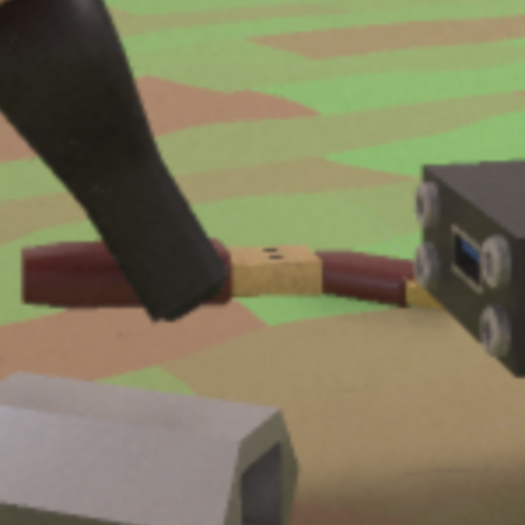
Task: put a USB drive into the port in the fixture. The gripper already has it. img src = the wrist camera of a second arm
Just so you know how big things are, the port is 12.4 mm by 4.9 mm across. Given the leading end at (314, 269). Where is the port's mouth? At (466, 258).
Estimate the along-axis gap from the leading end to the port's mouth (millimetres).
21.2
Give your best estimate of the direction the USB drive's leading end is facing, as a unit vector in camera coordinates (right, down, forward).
[0.97, 0.00, 0.22]
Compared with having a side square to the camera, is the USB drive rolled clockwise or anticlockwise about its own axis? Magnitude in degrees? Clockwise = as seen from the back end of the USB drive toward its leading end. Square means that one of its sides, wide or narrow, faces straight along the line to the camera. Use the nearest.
11.2 degrees clockwise
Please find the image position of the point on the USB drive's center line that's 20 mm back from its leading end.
(163, 272)
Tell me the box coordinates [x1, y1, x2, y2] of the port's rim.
[453, 229, 481, 288]
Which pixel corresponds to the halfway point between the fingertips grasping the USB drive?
(182, 287)
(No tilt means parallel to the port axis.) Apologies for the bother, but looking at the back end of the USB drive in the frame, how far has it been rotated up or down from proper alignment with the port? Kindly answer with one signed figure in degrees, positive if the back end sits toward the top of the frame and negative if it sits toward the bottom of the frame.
+3.0°
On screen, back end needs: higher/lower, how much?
Lower, 3.0°
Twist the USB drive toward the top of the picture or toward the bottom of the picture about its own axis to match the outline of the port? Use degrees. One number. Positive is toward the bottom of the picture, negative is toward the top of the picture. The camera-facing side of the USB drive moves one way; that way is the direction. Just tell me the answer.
4.9
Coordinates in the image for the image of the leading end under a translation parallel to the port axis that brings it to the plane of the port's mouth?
(467, 258)
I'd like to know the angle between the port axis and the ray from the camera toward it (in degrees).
72.6
